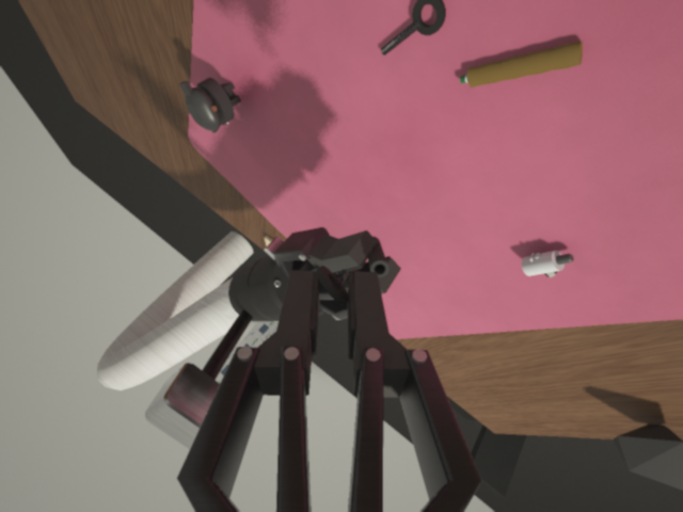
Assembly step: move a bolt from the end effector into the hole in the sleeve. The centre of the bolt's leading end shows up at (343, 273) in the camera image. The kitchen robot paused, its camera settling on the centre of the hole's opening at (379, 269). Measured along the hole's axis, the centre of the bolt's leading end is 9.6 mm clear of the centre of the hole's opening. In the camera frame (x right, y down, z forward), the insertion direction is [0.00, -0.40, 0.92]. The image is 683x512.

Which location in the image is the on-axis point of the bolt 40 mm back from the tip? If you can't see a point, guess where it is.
(331, 286)
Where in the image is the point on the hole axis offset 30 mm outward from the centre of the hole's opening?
(387, 295)
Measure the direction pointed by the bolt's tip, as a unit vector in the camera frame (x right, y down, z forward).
[0.14, -0.10, 0.98]
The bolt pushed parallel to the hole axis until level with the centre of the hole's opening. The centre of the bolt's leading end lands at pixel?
(343, 266)
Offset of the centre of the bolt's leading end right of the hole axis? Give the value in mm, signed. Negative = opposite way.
-19.8
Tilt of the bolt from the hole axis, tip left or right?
Right
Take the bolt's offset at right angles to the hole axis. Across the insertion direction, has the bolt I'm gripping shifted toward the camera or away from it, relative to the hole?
It has shifted toward the camera.
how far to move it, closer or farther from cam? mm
farther, 5.3 mm
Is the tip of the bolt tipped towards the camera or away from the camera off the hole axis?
Away
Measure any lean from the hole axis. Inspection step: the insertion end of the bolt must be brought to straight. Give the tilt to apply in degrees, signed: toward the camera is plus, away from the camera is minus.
19°
